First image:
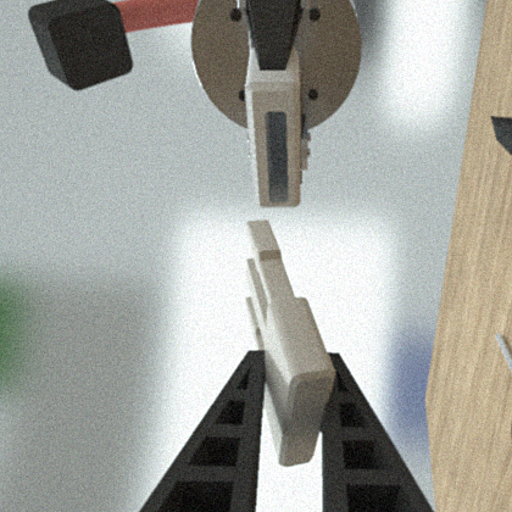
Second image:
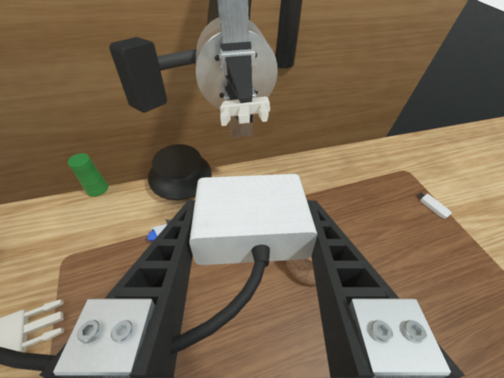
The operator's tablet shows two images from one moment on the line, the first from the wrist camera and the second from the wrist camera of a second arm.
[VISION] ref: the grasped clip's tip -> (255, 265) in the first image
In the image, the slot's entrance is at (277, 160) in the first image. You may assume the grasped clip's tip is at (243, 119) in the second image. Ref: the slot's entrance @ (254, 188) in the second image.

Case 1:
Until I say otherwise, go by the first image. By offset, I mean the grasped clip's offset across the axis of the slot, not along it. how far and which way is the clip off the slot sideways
5 mm left

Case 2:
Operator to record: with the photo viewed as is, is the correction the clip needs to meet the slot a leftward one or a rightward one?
Rightward

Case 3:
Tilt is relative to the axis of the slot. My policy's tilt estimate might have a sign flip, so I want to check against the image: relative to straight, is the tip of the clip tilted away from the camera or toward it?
The tip is tilted toward the camera.

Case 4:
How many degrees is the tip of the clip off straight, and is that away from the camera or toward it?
3°, toward the camera

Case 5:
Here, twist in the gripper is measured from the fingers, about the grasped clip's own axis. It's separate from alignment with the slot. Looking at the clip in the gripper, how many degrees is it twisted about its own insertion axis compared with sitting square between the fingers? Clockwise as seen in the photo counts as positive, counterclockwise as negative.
4°

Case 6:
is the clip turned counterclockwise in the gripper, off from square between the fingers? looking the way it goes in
no

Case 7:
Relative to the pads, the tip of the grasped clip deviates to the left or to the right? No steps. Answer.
left

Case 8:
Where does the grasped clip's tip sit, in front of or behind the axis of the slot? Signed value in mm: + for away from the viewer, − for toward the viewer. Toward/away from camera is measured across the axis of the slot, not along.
-2

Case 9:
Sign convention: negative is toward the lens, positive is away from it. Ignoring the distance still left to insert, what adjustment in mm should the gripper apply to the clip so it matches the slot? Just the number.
2

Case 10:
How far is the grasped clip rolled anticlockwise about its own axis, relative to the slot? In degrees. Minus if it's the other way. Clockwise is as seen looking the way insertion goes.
-5

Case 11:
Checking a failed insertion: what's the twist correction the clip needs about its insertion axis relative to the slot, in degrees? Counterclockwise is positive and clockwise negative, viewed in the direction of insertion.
5°

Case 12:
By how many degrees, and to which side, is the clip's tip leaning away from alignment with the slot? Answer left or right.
14 degrees, left

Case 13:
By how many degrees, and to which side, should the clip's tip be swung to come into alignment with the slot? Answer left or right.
14 degrees, right
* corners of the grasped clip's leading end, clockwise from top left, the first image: (246, 221), (269, 219), (263, 302), (244, 304)
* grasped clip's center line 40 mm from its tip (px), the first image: (293, 391)
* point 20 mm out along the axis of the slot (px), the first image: (276, 191)
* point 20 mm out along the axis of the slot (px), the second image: (251, 163)
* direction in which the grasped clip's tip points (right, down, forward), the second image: [0.00, 0.48, -0.87]
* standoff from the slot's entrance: 59 mm
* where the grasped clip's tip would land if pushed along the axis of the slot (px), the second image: (249, 180)
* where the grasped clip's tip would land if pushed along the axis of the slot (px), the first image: (262, 154)
